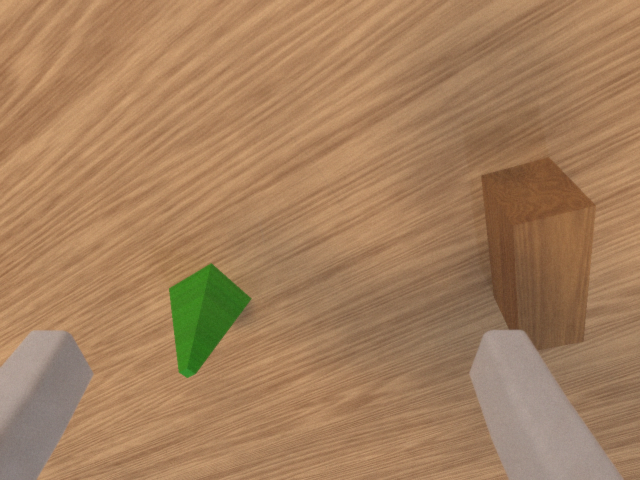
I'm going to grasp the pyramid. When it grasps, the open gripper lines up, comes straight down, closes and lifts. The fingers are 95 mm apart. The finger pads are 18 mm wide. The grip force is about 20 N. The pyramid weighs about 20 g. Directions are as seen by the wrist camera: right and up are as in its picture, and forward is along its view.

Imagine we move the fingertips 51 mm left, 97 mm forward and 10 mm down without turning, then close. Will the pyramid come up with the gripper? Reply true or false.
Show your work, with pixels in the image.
Open fingertips: (92, 319) and (291, 318)
Their height above the table: 32 mm
Way in: clear.
The fingers overlap it by 12 mm from their tips.
They meet a corner or a slope.
That's too steep for friction to hold.
Answer: false
